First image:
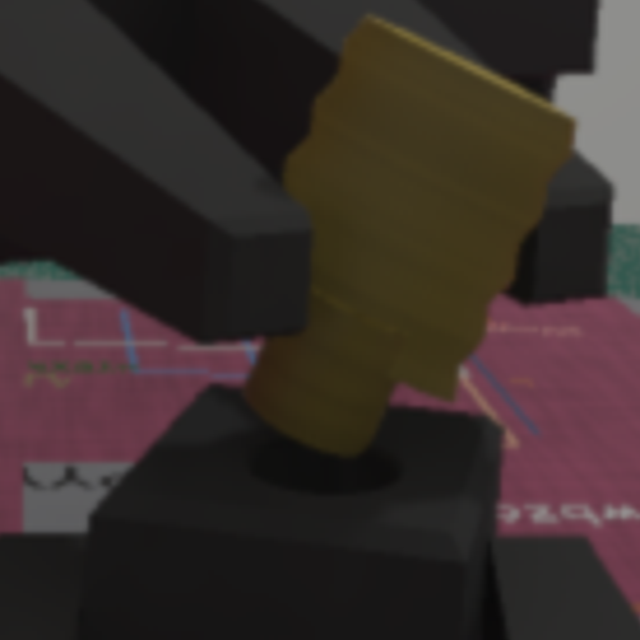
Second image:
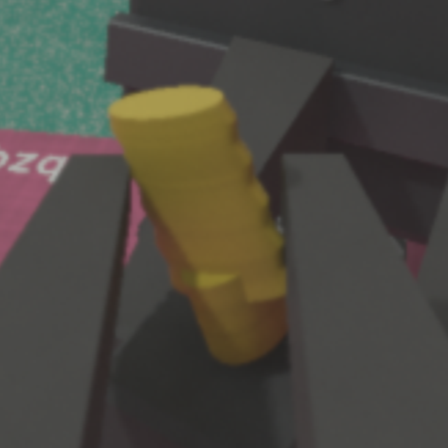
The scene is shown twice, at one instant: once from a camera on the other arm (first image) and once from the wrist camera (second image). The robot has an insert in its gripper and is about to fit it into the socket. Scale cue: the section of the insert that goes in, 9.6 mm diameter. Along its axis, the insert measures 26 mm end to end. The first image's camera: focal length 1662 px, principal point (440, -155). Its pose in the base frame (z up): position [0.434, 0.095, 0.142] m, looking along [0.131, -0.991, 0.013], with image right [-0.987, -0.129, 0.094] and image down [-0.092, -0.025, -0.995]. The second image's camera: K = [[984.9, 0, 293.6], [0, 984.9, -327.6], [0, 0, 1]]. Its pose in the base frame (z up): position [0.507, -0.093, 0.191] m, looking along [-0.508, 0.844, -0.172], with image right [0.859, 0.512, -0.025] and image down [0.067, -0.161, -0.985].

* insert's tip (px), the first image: (303, 418)
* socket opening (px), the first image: (325, 464)
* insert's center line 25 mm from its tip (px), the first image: (462, 86)
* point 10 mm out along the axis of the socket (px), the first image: (336, 313)
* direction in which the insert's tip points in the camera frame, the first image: [-0.43, 0.90, -0.04]
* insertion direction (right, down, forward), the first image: [-0.07, 1.00, -0.02]
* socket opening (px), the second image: (250, 315)
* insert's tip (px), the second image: (252, 329)
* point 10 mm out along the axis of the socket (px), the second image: (249, 236)
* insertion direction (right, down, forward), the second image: [0.01, 0.98, 0.18]
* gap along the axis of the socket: 1.8 mm
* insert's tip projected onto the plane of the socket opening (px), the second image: (252, 343)
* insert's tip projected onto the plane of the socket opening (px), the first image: (301, 445)

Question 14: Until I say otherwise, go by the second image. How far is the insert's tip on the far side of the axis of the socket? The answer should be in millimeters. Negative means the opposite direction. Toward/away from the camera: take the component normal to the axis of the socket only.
-3.7

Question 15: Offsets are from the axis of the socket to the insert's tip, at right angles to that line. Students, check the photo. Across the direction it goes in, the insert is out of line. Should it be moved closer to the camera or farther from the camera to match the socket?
Farther

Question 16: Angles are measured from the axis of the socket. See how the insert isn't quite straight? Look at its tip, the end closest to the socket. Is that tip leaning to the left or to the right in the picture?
Right

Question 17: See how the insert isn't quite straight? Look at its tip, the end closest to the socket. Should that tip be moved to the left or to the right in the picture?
Left

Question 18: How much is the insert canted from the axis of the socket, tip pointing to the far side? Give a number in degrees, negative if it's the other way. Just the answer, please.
-9

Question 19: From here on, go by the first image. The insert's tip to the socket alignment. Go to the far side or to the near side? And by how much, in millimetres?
near side, 3.3 mm

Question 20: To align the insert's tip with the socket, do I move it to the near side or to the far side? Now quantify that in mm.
near side, 3.3 mm
